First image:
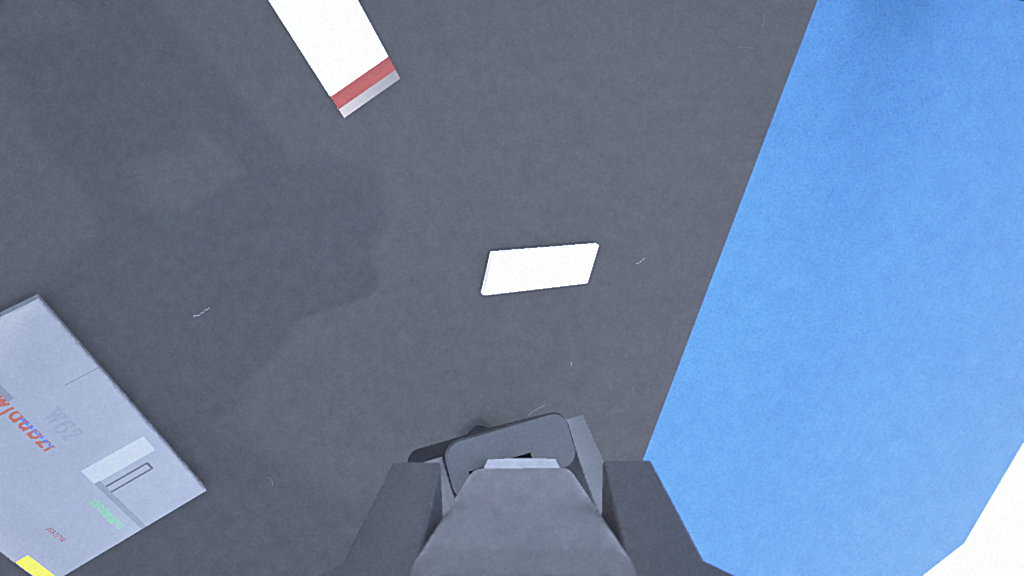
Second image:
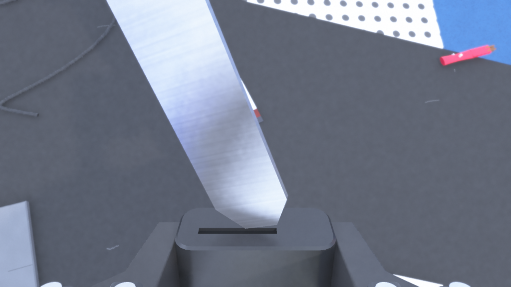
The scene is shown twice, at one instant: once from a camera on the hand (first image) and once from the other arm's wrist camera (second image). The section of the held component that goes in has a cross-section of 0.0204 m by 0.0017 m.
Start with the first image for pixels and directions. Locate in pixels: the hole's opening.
(501, 465)
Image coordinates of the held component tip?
(521, 459)
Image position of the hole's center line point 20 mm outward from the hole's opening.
(522, 463)
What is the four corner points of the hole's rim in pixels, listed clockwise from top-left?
(468, 471), (530, 452), (532, 460), (470, 479)
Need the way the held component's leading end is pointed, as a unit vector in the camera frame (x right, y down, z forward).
[0.01, 0.14, 0.99]
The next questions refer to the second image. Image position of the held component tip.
(261, 225)
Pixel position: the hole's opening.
(237, 230)
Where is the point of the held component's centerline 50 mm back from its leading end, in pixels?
(179, 50)
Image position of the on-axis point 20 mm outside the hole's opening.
(235, 166)
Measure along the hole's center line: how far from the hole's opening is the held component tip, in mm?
1.8 mm
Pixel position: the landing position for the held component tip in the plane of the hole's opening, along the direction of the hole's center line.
(261, 230)
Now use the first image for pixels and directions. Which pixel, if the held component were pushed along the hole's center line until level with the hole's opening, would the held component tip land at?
(519, 460)
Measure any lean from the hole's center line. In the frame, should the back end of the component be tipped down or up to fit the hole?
up
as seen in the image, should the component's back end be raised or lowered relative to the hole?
it should be raised.
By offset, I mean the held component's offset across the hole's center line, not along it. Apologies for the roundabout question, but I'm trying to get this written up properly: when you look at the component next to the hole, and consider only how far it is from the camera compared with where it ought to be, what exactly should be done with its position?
Move it closer to the camera
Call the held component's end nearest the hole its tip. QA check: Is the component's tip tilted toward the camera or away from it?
The tip is tilted 20° away from the camera.
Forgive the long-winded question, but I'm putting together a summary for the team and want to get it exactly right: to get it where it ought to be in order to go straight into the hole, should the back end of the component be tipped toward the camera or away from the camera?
Away
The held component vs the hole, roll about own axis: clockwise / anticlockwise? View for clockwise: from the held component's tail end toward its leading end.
clockwise
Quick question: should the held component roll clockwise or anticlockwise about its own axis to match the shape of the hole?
anticlockwise
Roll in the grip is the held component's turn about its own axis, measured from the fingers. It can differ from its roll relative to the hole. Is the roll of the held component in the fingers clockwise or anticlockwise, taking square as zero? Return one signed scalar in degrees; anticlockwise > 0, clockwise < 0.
0
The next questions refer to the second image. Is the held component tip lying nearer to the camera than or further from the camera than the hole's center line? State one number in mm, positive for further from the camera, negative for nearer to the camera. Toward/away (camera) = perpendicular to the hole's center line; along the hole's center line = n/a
-0.2
